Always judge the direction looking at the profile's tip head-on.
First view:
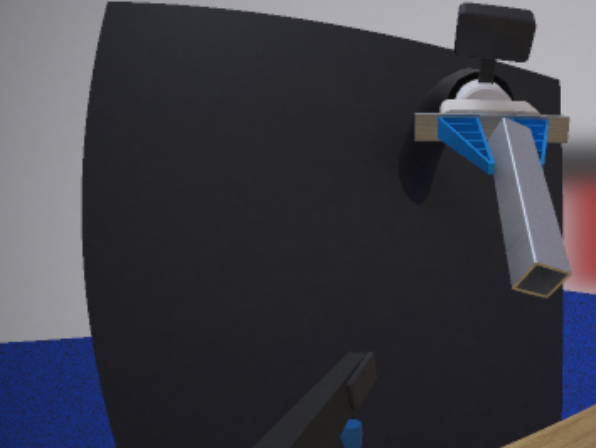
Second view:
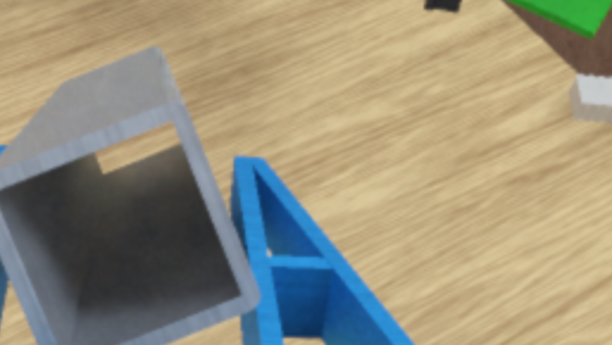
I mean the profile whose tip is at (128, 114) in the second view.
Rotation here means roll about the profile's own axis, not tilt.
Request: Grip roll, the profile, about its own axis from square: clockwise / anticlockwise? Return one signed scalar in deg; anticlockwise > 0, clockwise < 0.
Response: -25
